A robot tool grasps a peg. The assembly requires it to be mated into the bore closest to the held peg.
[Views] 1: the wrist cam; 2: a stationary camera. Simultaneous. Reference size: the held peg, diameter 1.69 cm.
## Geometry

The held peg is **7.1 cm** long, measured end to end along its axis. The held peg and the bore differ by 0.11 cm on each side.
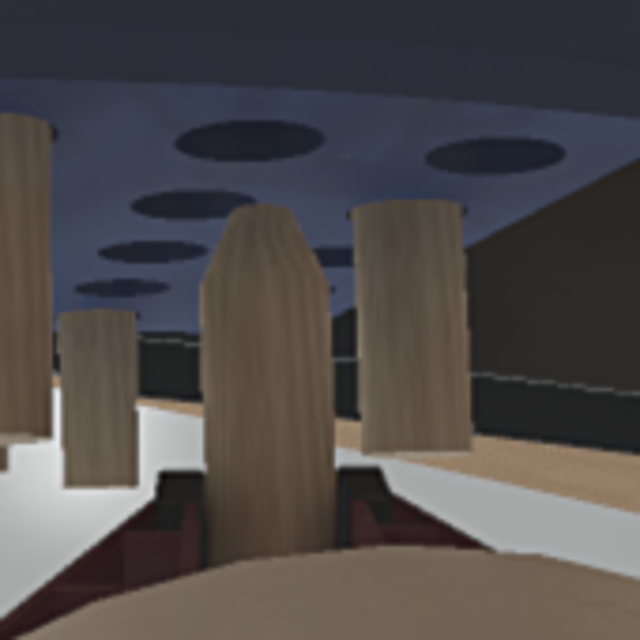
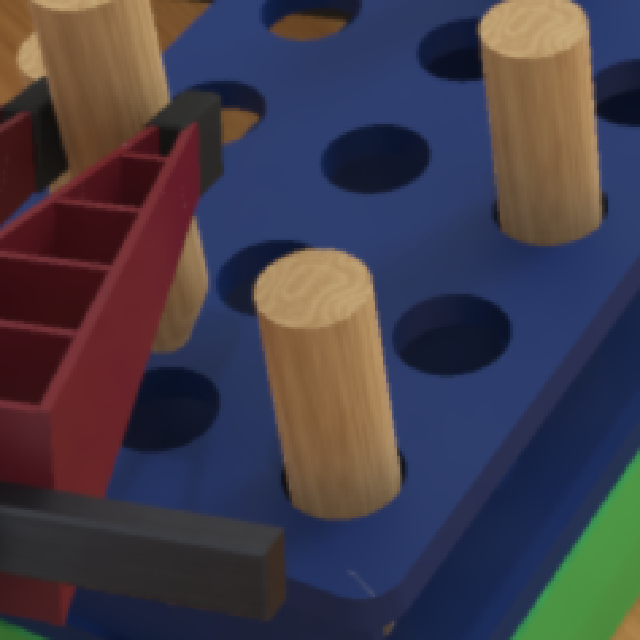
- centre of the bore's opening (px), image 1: (249, 142)
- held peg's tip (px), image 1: (261, 211)
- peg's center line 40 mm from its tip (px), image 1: (271, 515)
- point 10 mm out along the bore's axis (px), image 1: (252, 218)
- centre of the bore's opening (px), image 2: (160, 408)
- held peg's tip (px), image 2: (165, 335)
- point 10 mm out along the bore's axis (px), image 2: (150, 362)
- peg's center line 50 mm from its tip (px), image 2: (109, 90)
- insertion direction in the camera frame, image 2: [0.15, 0.78, 0.60]
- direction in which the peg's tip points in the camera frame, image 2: [0.16, 0.77, 0.62]
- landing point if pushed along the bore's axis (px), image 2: (172, 367)
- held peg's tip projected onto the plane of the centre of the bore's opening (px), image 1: (259, 161)
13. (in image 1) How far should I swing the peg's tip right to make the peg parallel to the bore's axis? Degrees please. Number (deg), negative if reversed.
0.1
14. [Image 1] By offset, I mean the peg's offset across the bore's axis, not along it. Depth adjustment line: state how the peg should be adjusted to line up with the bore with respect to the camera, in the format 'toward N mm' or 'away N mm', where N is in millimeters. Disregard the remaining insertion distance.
toward 9.4 mm
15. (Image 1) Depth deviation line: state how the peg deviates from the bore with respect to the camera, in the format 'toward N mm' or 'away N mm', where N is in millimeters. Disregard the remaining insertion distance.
away 9.4 mm
